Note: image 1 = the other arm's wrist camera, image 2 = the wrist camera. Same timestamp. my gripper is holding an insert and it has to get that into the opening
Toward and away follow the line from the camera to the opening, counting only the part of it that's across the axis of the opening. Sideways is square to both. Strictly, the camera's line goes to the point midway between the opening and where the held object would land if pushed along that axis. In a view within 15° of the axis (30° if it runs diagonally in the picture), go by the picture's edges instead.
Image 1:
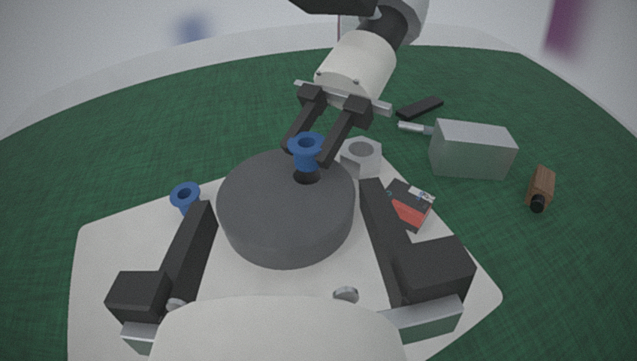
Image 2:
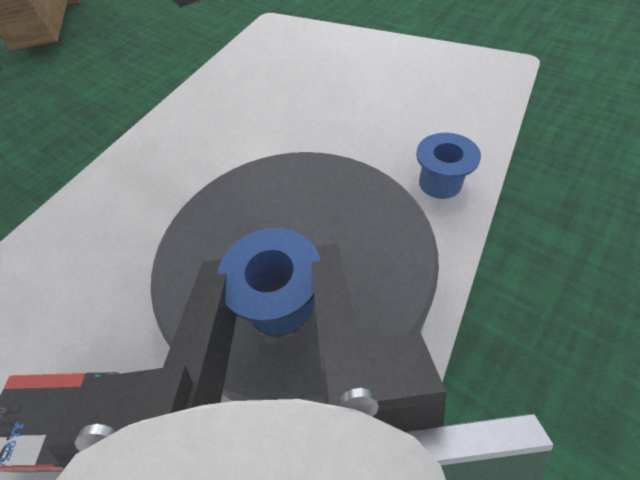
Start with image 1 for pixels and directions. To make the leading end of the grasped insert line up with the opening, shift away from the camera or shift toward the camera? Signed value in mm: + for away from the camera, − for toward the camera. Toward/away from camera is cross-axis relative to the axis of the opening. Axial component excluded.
-4.0
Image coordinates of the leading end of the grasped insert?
[307, 163]
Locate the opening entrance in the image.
[307, 174]
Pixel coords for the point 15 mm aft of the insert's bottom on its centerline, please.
[307, 147]
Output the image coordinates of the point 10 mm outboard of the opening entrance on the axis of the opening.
[306, 165]
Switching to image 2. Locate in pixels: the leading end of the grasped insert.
[280, 302]
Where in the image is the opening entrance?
[279, 303]
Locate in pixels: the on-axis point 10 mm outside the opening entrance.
[275, 290]
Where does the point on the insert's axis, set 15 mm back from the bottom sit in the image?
[272, 279]
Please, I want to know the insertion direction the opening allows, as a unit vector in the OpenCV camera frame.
[0.07, 0.57, 0.82]
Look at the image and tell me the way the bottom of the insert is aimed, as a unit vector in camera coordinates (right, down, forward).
[0.08, 0.57, 0.82]
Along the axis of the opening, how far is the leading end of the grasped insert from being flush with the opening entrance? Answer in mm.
8.8 mm
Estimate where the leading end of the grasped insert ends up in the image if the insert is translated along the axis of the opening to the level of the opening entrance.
[285, 313]
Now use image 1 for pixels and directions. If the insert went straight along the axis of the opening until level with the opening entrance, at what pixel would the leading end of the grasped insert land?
[308, 171]
